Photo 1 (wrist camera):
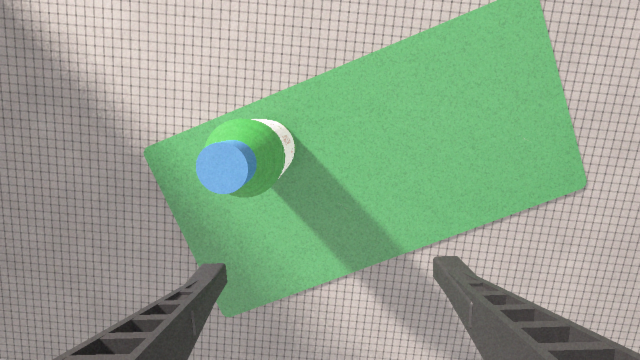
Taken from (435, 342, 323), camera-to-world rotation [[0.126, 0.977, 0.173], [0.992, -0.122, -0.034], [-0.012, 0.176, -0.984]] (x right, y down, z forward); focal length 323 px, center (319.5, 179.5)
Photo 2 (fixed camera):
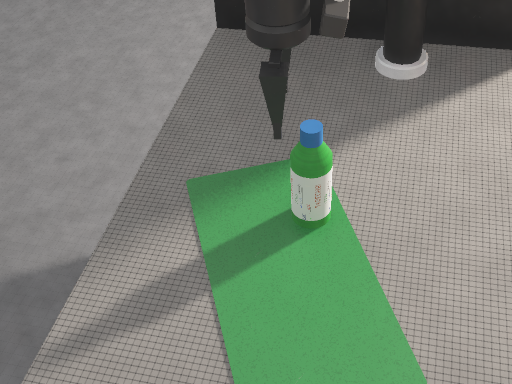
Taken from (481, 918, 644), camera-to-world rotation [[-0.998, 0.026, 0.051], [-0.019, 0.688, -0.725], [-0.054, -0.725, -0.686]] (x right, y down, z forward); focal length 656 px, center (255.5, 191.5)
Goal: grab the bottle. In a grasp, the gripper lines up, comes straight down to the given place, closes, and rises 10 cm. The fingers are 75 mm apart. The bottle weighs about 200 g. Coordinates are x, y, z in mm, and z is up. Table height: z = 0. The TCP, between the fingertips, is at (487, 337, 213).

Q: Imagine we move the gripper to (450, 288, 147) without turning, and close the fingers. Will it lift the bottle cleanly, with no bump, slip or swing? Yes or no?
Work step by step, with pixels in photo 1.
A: Open fingertips: (163, 165) and (298, 160)
Their height above the table: 147 mm
Way in: clear.
The fingers overlap it by 6 mm from their tips.
Width at the pads: 27 mm
Once gripped, the pads press on it head-on.
Weight: about 200 g
Center of mass: (255, 153), 2 mm horizontally from the middle of where it's gripped
The pads can hold that.
Answer: Yes

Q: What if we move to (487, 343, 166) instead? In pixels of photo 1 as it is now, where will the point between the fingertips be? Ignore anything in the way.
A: (338, 227)

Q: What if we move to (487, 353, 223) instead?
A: (375, 278)

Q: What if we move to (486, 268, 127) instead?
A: (217, 219)

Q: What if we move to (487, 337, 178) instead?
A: (327, 237)

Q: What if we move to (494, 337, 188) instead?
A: (330, 259)

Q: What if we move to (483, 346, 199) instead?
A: (347, 242)

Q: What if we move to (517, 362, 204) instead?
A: (397, 321)
